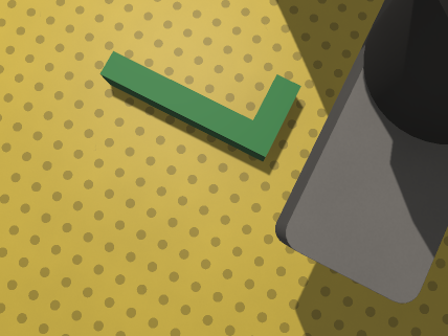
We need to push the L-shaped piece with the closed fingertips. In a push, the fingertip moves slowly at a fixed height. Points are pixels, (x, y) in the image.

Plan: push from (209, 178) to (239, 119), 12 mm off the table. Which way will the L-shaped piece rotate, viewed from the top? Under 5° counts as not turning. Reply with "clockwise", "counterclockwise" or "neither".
counterclockwise
